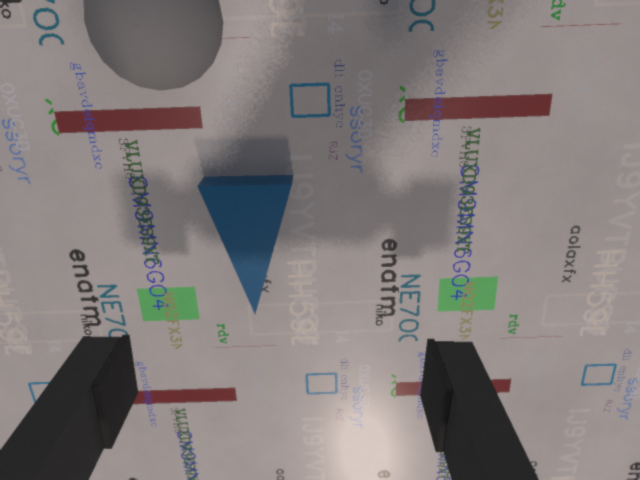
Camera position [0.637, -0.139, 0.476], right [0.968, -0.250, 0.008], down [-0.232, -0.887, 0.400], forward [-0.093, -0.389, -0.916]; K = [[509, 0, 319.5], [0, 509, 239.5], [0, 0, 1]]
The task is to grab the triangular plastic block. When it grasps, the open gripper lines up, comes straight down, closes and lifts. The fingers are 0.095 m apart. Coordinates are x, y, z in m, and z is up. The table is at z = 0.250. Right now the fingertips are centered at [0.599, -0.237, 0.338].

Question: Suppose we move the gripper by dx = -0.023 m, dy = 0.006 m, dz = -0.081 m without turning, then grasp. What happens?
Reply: It's held firmly, and lifts cleanly.

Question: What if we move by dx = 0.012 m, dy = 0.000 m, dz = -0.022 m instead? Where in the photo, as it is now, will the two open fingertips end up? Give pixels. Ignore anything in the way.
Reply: [184, 319] and [443, 323]

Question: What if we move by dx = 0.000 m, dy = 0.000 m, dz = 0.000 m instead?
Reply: [135, 363] and [424, 367]

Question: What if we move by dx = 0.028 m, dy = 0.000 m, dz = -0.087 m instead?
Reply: [248, 238] and [446, 241]

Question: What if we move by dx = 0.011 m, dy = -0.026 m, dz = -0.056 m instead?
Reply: [221, 325] and [433, 328]
